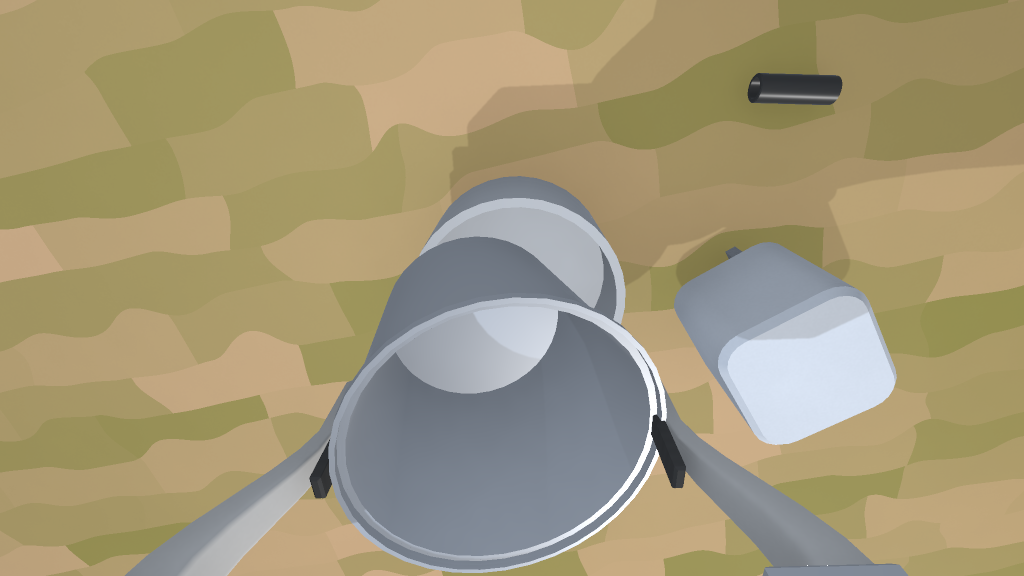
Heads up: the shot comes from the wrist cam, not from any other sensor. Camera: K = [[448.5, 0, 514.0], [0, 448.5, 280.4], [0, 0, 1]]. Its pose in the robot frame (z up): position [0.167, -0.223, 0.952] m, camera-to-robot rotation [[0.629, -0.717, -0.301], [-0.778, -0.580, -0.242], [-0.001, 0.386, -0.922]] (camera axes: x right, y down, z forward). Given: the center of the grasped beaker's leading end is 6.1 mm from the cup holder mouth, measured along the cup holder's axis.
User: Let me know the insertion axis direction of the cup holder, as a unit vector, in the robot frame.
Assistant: [0.00, 0.00, -1.00]
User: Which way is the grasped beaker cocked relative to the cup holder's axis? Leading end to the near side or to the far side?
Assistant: far side
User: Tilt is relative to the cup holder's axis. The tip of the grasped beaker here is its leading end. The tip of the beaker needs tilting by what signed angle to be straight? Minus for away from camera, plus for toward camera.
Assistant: +2°
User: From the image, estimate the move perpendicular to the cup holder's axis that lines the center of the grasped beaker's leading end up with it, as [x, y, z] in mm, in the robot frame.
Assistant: [9.9, -8.2, 0.0]
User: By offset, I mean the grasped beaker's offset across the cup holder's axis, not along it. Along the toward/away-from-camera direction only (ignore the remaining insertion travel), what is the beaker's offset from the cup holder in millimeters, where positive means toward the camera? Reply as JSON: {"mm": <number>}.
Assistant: {"mm": -4}
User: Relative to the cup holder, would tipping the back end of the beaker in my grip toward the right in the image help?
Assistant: No
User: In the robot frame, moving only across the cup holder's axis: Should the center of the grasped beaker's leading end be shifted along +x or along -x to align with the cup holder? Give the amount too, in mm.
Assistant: +x, 10 mm
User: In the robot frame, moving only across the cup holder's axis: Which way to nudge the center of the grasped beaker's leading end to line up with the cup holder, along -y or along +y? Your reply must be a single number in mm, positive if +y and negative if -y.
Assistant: -8
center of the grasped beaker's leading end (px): (476, 320)
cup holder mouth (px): (517, 304)
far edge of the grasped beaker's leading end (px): (471, 394)
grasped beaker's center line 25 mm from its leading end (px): (487, 364)
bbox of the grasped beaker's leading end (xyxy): [386, 236, 560, 393]
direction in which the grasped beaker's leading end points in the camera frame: [-0.19, -0.37, 0.91]
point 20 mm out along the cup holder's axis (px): (517, 336)
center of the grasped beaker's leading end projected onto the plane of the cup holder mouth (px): (477, 311)
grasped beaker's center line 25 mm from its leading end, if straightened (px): (468, 367)
